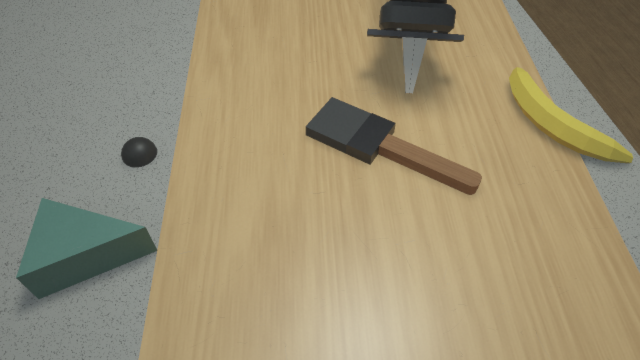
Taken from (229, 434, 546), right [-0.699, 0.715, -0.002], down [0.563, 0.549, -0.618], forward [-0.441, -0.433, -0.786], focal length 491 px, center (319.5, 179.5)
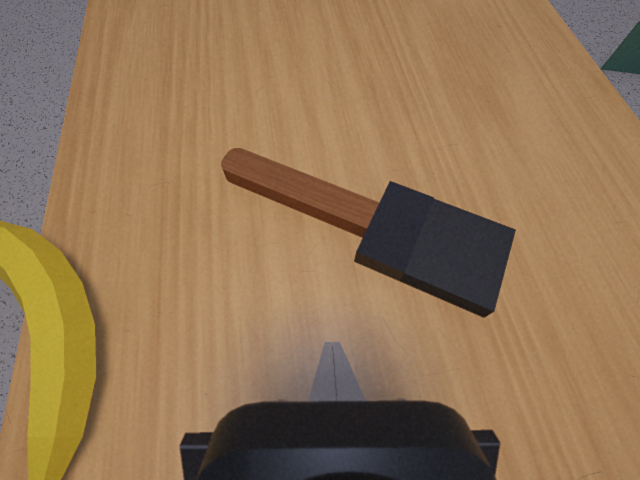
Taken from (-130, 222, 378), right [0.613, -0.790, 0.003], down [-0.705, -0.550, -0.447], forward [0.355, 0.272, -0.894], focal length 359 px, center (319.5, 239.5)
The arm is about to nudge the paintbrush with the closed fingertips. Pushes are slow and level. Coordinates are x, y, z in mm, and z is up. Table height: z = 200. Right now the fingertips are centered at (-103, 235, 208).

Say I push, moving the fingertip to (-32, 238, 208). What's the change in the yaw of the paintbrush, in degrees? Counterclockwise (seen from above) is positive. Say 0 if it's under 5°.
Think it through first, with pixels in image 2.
The push goes from (332, 350) to (407, 237).
In image 2, it goes mostly up.
The center of mass is at (380, 223).
The push's line passes right of the center of mass.
Pushing up, right of the center of mass, turns it counterclockwise.
Answer: 16

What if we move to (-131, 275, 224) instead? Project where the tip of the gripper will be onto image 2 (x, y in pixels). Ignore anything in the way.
(219, 336)

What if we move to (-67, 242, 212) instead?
(365, 279)

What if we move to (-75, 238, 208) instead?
(361, 297)
